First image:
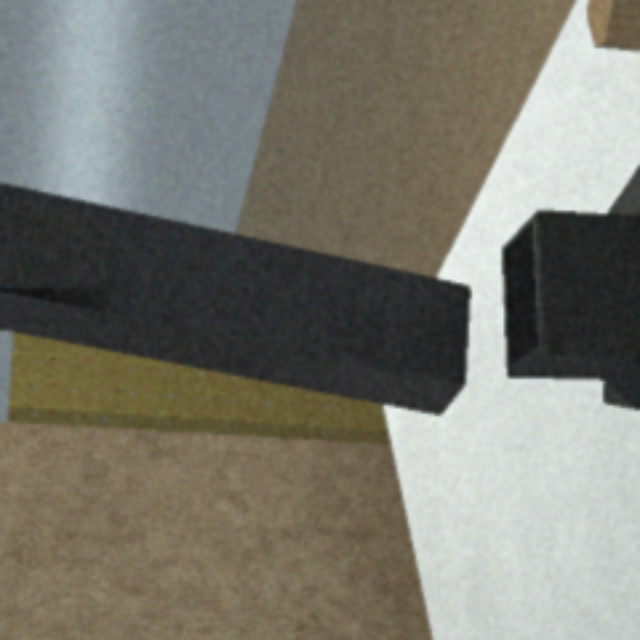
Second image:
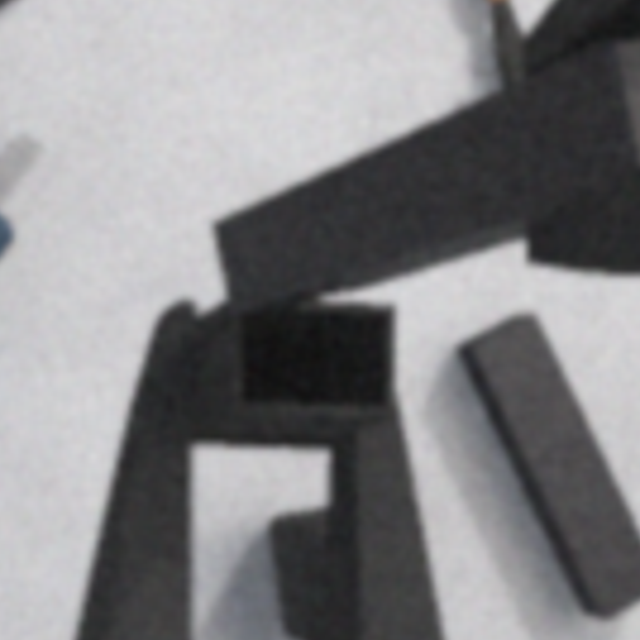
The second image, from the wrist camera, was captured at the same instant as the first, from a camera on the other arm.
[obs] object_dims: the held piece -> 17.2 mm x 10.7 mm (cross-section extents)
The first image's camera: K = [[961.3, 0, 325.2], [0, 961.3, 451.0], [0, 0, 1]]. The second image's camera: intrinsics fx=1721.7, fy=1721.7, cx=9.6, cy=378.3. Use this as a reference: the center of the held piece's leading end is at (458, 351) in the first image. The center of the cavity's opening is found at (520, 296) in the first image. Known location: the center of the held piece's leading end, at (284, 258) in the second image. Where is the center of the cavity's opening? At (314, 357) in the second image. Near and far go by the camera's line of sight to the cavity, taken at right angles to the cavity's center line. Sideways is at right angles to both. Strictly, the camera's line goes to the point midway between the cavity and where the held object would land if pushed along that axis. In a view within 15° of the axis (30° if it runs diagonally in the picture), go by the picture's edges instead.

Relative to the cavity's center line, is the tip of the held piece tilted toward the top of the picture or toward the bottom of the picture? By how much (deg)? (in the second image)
up, 5°

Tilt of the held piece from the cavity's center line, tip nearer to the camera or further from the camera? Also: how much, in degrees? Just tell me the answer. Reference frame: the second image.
nearer, 8°

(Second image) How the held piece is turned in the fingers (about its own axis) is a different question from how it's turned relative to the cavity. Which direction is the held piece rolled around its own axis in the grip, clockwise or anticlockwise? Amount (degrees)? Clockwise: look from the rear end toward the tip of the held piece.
anticlockwise, 14°

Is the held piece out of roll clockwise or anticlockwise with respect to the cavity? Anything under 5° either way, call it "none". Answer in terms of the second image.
anticlockwise

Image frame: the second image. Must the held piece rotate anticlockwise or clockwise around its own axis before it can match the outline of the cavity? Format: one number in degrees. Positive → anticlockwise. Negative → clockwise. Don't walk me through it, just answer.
-14
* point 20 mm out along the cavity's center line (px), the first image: (383, 290)
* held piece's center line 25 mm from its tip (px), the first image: (297, 318)
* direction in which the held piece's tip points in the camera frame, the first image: [0.97, 0.18, 0.15]
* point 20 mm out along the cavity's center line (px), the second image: (373, 332)
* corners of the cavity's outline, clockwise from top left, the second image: (241, 306), (386, 313), (387, 408), (241, 402)
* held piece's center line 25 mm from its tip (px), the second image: (396, 215)
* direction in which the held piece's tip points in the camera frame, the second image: [-0.31, 0.11, 0.95]
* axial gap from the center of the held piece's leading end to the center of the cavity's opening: 0.60 cm
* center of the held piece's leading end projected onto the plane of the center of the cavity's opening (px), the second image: (269, 267)
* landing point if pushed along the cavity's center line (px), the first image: (495, 353)

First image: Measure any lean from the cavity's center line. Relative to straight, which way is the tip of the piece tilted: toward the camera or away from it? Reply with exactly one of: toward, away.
toward
